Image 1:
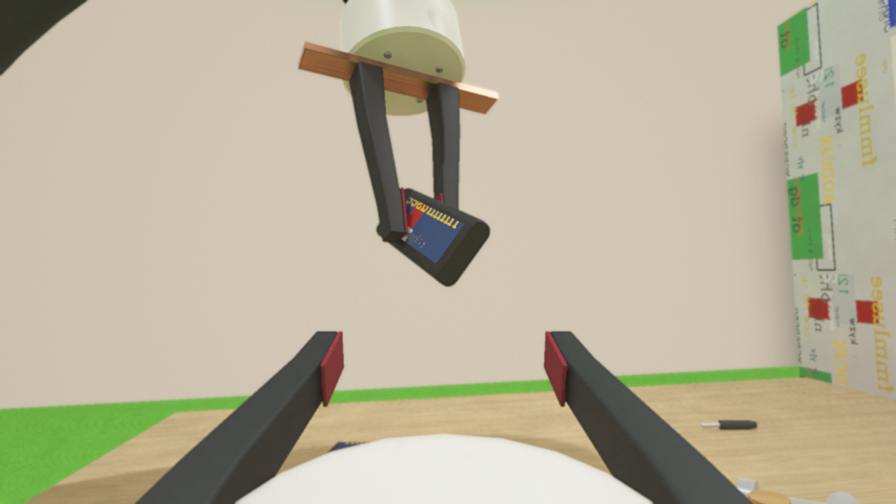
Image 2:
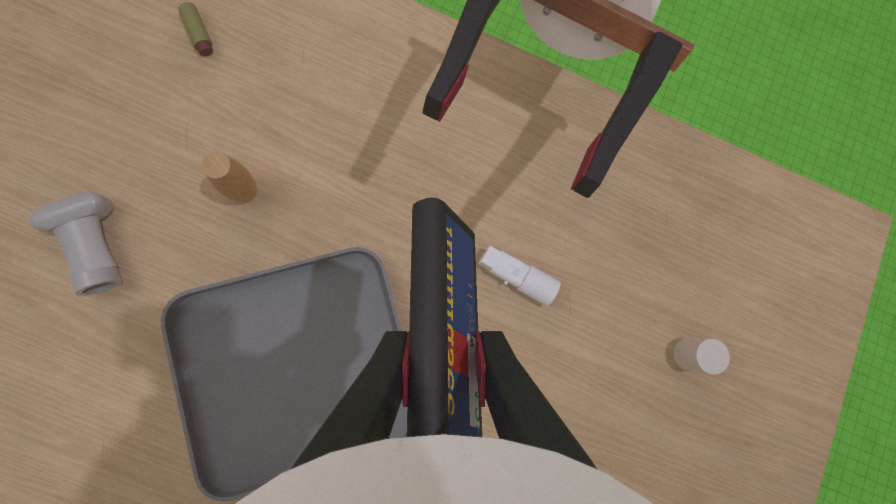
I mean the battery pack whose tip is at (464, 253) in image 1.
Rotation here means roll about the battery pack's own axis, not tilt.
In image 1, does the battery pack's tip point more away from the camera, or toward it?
toward
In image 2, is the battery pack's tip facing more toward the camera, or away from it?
away
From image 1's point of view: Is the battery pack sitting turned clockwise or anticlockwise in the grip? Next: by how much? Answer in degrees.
27.6 degrees clockwise
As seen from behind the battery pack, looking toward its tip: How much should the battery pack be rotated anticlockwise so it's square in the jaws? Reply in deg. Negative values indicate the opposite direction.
-27.6
